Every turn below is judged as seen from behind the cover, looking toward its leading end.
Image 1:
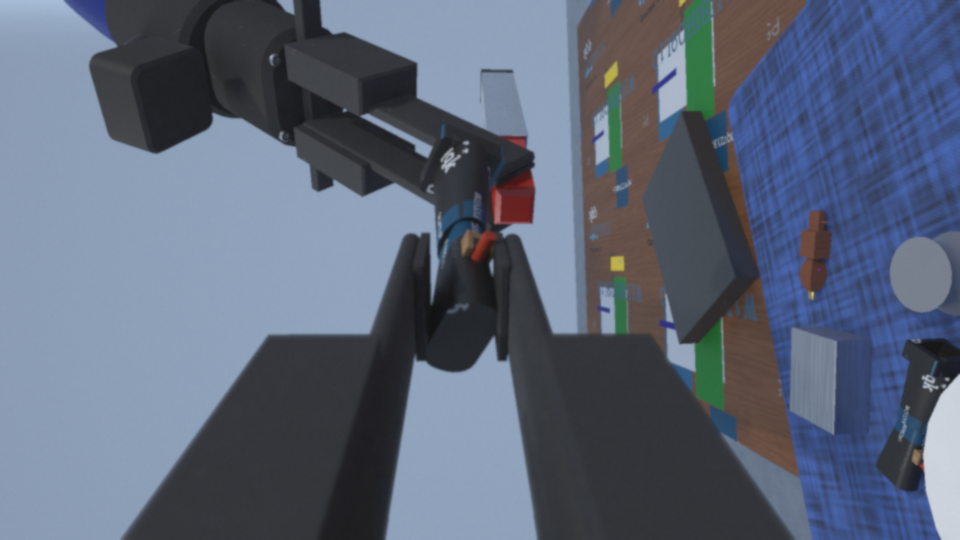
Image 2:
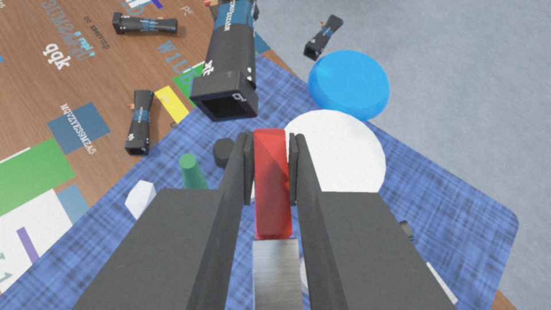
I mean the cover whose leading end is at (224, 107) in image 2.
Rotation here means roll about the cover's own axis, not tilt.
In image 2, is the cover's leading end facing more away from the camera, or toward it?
toward
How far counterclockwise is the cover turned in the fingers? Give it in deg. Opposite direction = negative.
-23
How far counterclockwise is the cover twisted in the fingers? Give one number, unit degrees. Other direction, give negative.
-23
